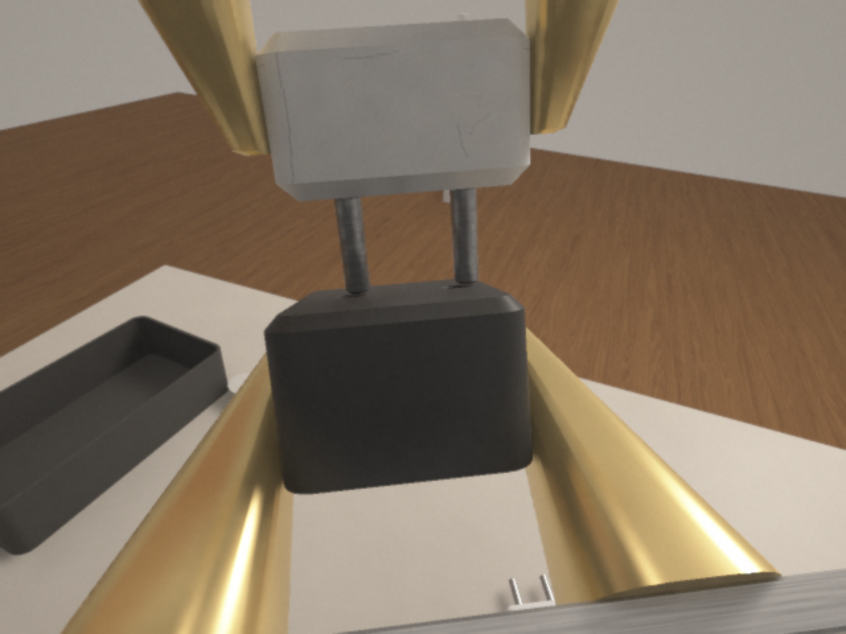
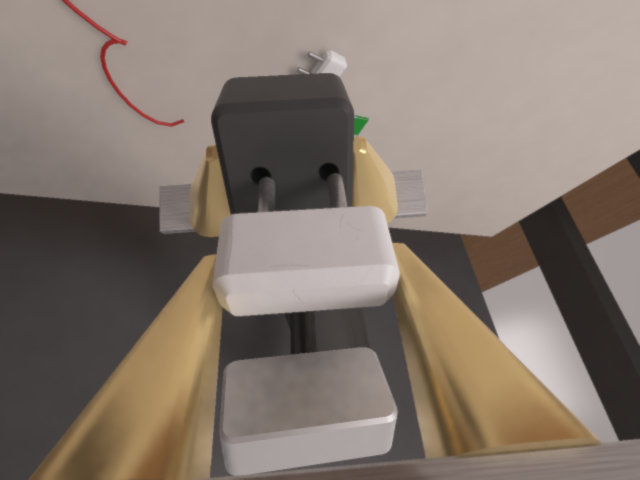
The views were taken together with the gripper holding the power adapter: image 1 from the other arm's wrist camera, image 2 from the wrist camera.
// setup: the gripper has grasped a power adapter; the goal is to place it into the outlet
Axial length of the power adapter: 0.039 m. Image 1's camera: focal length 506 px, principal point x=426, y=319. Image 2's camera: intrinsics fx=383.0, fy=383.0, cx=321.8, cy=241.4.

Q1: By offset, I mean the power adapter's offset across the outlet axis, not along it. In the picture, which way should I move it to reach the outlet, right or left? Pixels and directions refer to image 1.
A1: left

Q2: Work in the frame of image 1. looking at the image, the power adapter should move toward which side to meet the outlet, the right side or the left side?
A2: the left side

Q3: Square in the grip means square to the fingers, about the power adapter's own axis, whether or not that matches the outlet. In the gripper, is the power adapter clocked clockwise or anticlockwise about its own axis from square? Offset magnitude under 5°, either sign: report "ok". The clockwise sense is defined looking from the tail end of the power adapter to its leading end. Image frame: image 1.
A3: ok

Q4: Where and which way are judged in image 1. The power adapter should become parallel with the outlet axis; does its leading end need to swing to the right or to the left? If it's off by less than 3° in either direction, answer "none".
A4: none

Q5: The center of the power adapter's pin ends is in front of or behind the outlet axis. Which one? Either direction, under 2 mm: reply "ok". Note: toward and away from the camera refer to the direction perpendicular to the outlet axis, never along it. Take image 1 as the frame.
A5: ok

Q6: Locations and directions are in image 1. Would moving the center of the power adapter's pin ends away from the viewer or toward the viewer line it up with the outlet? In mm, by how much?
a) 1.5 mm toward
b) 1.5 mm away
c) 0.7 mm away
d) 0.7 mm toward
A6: b

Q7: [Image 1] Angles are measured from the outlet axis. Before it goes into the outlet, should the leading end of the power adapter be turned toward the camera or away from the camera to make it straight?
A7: toward

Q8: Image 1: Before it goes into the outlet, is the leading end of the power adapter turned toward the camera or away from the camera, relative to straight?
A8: away
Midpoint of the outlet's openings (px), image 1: x=403, y=291
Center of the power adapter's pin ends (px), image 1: x=412, y=286
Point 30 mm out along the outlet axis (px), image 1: x=387, y=114
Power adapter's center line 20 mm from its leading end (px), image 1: x=403, y=167
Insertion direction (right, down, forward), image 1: [0.08, 0.98, 0.15]
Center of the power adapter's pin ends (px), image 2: x=300, y=180
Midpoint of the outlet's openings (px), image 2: x=294, y=174
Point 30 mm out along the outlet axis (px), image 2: x=297, y=240
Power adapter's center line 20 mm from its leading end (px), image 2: x=304, y=233
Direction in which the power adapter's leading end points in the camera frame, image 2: [-0.08, -0.75, 0.65]
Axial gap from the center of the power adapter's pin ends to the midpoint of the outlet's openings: 0.8 mm
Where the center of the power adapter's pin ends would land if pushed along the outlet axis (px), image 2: x=300, y=179
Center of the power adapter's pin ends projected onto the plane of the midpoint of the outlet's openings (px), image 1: x=413, y=291
